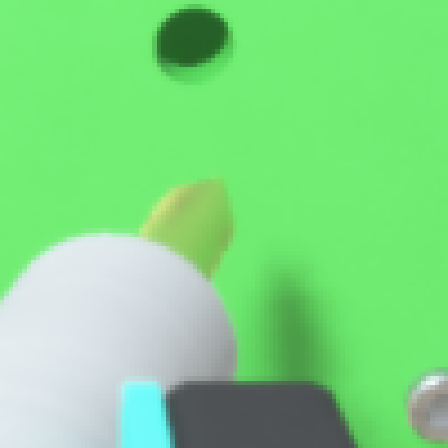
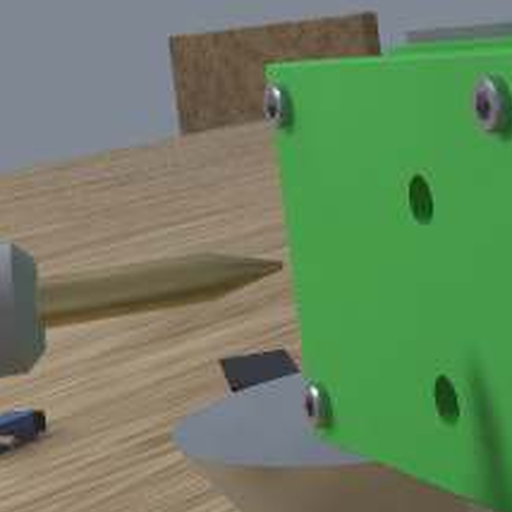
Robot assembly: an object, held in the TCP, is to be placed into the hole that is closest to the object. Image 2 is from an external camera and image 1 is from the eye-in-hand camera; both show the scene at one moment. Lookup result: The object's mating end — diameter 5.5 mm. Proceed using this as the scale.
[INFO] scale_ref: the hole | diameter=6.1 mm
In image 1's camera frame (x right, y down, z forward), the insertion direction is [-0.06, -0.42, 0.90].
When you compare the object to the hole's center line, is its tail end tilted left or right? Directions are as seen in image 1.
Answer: left
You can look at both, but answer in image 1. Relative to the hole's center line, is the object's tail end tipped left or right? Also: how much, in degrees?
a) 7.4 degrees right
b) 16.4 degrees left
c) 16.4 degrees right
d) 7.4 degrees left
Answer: b
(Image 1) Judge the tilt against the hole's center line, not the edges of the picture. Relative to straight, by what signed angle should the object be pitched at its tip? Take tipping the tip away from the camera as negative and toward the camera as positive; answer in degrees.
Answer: +4.8°
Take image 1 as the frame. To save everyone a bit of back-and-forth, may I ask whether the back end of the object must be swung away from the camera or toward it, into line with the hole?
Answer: Away
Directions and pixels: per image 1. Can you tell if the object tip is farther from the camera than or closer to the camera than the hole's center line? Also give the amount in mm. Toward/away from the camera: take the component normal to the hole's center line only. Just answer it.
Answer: 4.2 mm farther
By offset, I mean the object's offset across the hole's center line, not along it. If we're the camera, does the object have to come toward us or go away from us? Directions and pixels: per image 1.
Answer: toward us
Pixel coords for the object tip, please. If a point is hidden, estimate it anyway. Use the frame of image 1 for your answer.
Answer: x=220, y=182
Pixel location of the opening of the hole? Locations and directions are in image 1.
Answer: x=193, y=46
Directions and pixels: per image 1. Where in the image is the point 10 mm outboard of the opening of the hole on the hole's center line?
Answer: x=205, y=88
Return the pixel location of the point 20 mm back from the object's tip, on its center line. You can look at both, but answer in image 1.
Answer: x=153, y=291
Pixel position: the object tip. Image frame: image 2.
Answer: x=283, y=265
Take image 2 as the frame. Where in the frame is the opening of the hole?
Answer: x=420, y=200
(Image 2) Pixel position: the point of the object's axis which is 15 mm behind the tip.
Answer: x=147, y=286
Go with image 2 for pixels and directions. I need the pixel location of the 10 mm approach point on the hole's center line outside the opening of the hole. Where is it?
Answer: x=342, y=215
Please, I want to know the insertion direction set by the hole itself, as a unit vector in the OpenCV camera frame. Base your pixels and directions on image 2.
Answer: [0.88, -0.12, 0.46]
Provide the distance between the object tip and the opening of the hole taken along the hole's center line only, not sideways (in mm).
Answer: 18.0
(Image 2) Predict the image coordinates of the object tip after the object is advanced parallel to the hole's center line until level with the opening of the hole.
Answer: x=427, y=236
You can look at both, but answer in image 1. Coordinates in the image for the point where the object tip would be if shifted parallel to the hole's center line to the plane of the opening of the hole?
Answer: x=199, y=98
